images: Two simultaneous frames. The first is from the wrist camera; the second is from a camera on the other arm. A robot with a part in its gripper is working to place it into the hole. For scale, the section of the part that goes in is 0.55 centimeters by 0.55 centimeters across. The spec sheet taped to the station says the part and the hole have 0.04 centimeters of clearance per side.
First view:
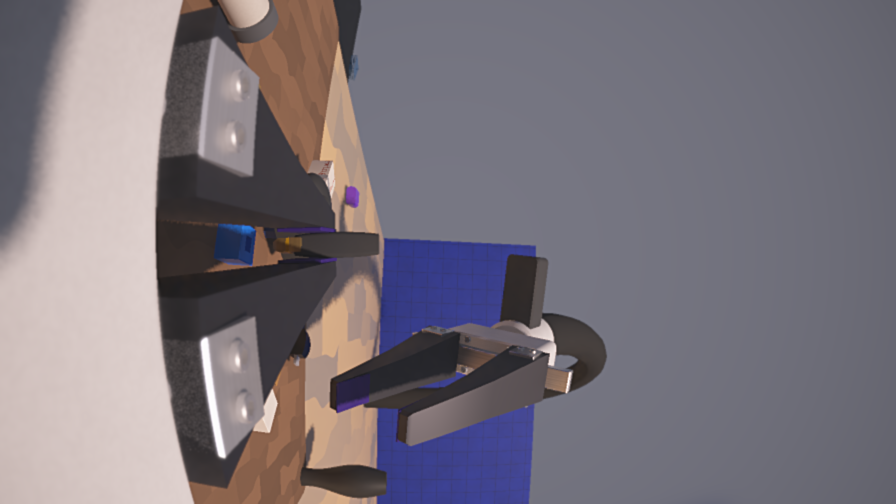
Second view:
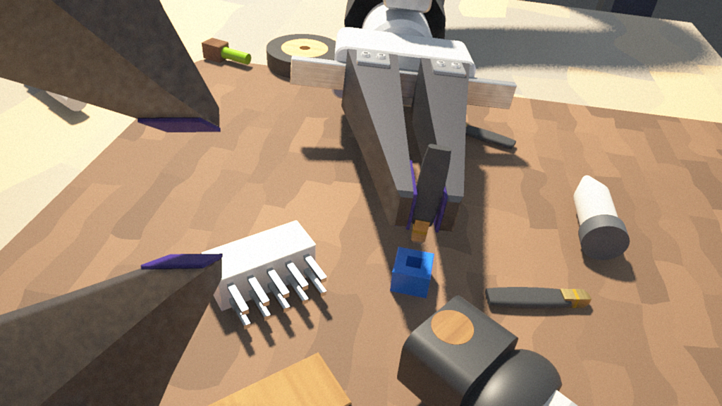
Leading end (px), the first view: [274, 245]
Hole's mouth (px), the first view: [248, 244]
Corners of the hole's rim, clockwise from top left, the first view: [246, 235], [251, 238], [250, 253], [244, 250]
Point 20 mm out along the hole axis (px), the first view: [294, 246]
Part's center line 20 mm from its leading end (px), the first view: [321, 245]
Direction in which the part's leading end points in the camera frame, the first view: [-1.00, 0.01, -0.04]
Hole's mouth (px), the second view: [413, 262]
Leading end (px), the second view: [417, 241]
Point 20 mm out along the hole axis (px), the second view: [420, 225]
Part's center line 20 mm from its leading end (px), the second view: [427, 200]
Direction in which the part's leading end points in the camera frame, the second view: [-0.13, 0.81, 0.58]
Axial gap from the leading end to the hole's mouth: 0.0115 m
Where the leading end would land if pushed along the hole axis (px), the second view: [413, 262]
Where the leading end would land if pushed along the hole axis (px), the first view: [248, 244]
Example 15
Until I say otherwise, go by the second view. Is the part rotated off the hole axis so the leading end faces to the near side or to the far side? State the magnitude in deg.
3° to the near side
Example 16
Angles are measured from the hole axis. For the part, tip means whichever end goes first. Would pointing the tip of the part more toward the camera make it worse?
Yes
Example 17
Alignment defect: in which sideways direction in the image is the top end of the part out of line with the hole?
Right
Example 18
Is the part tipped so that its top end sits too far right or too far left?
right
